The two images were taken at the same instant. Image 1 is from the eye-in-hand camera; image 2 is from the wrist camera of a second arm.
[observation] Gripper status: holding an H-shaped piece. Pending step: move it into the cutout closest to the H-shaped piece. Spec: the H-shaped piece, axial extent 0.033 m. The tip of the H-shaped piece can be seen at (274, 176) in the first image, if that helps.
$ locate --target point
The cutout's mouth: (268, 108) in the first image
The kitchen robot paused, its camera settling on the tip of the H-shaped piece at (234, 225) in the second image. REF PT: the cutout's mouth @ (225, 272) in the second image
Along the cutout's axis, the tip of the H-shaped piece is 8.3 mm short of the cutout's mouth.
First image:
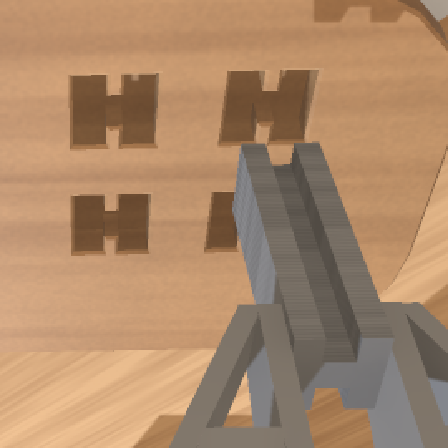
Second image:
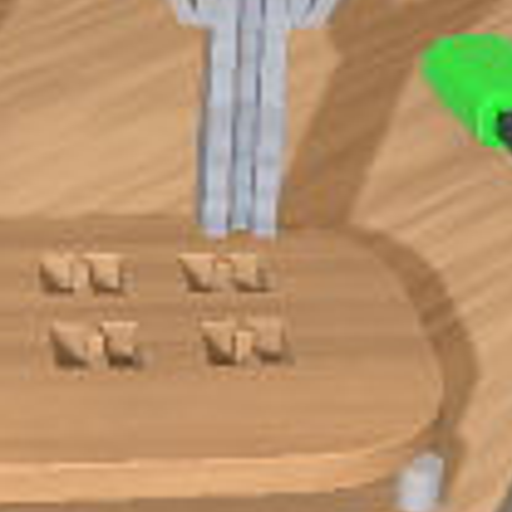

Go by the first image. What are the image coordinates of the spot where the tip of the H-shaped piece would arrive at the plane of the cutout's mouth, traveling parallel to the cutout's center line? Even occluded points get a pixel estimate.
(265, 130)
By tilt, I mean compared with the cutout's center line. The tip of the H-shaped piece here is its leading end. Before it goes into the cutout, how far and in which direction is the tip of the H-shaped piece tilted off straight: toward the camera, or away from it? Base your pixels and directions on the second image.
9° toward the camera
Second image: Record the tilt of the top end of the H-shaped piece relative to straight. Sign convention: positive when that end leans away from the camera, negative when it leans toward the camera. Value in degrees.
9°
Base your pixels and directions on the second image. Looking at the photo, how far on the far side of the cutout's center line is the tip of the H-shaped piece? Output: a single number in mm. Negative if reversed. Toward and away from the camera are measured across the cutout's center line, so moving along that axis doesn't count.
-3
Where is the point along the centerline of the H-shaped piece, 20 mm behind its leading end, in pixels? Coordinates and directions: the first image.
(307, 284)
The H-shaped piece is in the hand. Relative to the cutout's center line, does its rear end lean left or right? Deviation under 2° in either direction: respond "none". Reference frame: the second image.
none
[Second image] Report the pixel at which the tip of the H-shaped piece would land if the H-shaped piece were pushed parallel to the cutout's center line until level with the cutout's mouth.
(230, 283)
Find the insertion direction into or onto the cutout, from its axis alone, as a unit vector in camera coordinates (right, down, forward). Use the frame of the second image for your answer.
[-0.08, 0.86, 0.51]
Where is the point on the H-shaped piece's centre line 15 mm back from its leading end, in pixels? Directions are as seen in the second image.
(240, 107)
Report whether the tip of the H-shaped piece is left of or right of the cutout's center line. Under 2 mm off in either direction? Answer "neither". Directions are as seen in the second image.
neither
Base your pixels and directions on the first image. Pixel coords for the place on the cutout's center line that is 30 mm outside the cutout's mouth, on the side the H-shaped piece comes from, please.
(307, 298)
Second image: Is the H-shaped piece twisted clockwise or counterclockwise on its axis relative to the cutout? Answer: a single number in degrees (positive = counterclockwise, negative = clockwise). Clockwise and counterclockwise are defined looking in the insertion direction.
0
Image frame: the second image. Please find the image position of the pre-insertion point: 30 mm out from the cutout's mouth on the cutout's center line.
(240, 51)
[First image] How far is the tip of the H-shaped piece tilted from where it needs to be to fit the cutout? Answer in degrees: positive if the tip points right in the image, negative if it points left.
-3°
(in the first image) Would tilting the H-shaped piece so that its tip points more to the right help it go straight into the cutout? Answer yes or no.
yes
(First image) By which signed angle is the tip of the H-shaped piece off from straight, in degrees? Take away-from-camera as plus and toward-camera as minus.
+8°
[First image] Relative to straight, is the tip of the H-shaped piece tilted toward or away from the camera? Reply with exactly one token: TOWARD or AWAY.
AWAY
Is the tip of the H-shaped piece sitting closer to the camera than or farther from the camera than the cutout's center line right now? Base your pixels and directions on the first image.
Farther
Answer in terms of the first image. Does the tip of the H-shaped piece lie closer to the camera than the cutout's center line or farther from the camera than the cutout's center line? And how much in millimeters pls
3 mm farther
